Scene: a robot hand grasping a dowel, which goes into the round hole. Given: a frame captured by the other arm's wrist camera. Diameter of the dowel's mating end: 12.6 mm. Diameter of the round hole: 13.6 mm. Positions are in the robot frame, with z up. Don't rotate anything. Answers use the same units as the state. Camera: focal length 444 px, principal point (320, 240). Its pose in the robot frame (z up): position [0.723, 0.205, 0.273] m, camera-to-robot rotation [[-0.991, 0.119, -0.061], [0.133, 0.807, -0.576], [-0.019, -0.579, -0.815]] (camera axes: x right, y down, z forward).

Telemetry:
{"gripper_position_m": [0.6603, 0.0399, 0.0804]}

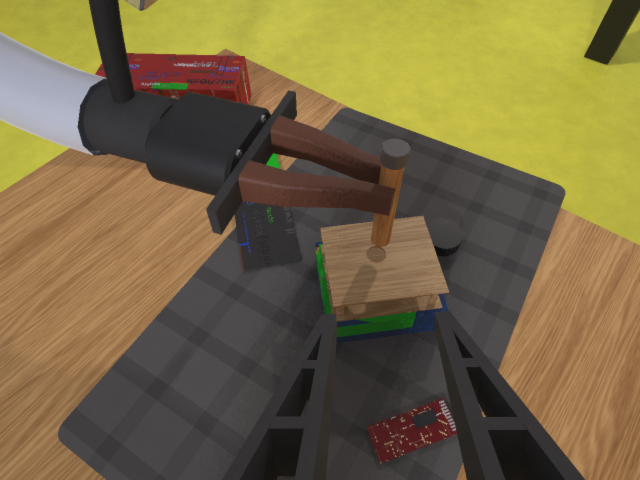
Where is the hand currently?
[0.6603, 0.0399, 0.0804]
